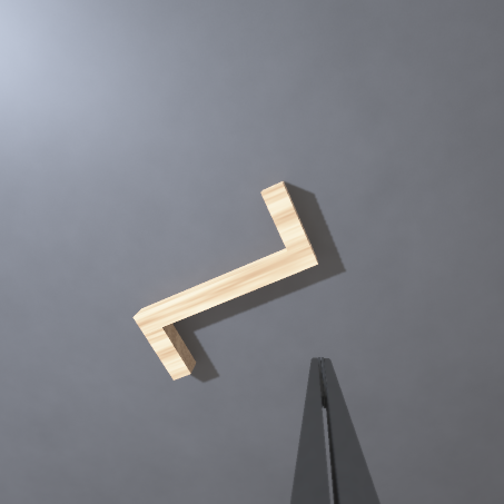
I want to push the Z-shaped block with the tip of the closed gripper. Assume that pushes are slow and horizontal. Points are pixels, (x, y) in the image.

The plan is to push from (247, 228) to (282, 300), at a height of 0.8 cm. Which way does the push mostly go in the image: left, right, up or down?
down

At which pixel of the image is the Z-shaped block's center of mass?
(224, 287)

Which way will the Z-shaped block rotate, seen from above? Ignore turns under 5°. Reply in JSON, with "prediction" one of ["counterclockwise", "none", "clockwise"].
{"prediction": "clockwise"}
